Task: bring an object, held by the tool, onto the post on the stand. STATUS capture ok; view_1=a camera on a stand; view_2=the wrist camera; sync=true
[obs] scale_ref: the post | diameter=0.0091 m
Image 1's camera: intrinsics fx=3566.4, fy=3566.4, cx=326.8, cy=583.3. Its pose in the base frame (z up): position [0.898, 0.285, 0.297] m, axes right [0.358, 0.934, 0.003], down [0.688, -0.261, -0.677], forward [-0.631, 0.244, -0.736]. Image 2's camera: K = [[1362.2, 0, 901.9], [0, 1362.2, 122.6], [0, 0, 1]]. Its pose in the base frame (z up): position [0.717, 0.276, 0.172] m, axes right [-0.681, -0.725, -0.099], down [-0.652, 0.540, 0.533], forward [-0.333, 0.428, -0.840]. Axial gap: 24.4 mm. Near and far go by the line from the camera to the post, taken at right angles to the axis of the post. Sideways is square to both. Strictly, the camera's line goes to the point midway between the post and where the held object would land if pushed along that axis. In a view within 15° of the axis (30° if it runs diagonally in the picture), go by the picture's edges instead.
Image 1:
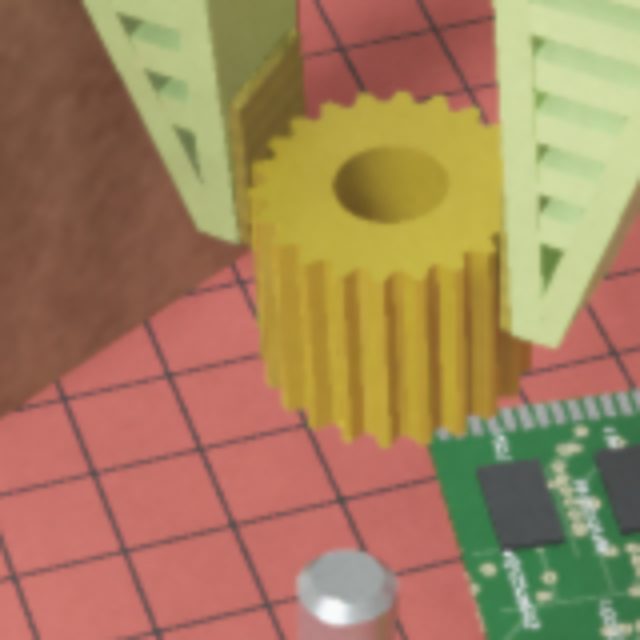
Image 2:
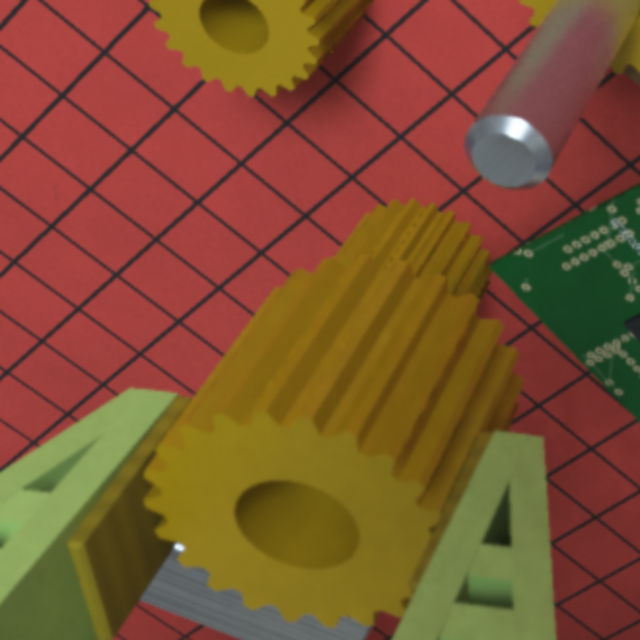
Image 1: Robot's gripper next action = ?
Tilt the object's tail end 2.5° to the right, pivoting on its leading end. Move the object 4.0 mm to the left and 3.9 mm nearer to the camera. Then guide it straight on.

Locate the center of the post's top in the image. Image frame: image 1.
(347, 576)

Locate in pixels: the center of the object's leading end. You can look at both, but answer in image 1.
(397, 349)

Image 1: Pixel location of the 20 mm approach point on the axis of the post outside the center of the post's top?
(349, 417)

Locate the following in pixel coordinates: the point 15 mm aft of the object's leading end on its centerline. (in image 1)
(392, 218)

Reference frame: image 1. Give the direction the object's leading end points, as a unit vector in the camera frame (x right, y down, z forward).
[0.04, 0.67, 0.74]

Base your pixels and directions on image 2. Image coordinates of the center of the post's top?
(503, 160)

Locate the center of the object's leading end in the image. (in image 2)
(391, 361)

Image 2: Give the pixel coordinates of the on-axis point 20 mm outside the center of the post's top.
(425, 286)

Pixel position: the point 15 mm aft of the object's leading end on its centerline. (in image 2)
(318, 488)

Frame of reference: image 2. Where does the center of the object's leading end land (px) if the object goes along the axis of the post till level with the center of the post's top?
(490, 200)

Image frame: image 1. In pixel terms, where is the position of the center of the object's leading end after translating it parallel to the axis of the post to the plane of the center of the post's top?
(392, 545)

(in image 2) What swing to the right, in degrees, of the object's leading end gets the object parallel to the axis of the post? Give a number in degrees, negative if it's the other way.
+1.0
